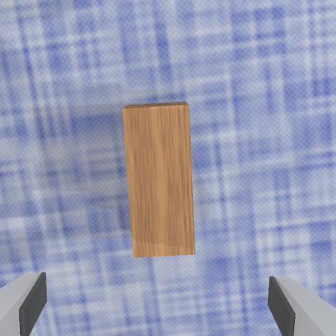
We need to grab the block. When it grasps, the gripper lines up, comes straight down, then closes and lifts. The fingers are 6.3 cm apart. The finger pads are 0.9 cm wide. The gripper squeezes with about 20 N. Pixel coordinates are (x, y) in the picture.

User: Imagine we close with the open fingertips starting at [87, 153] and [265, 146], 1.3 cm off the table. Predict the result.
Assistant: It's held firmly, and lifts cleanly.
